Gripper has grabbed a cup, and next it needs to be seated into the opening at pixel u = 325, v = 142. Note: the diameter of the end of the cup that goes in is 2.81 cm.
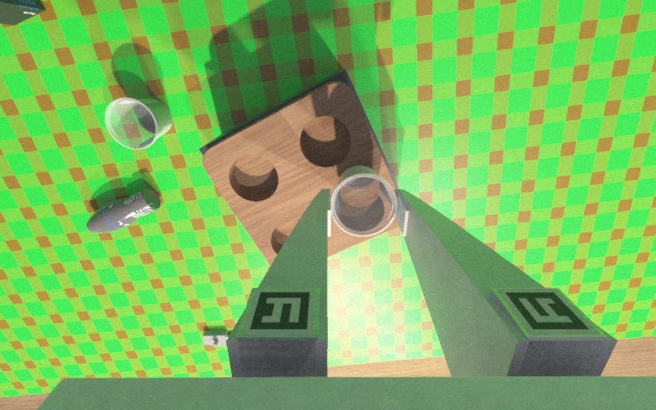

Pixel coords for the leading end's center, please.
(359, 186)
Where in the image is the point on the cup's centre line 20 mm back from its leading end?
(361, 197)
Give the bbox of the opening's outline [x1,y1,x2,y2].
[299, 116, 351, 167]
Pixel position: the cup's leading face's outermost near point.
(356, 165)
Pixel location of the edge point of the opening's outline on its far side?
(329, 167)
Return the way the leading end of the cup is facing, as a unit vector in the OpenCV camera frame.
[0.01, -0.36, 0.93]
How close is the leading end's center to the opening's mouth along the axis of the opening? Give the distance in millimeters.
Hard to tell from nearly end-on: probably 1 to 23 mm. A look from the side would settle it.
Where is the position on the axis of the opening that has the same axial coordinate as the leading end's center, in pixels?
(325, 145)
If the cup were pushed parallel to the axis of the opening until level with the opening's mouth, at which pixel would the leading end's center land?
(358, 182)
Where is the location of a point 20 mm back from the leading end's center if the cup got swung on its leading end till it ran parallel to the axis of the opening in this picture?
(362, 198)
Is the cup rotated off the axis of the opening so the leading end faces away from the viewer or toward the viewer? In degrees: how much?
3° away
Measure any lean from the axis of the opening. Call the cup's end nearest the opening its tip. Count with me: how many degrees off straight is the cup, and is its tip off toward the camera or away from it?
3 degrees, away from the camera.
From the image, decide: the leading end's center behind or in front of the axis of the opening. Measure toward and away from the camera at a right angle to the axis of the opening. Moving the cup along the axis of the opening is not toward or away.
Behind
